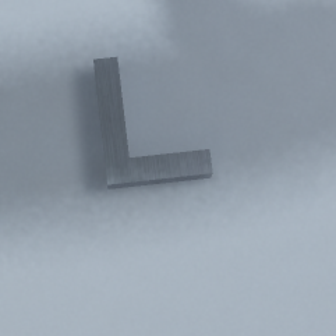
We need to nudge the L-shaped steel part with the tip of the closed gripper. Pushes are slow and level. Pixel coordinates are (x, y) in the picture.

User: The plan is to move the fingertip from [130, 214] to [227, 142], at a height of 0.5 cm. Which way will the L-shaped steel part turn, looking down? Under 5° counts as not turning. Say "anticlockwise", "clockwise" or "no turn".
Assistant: anticlockwise
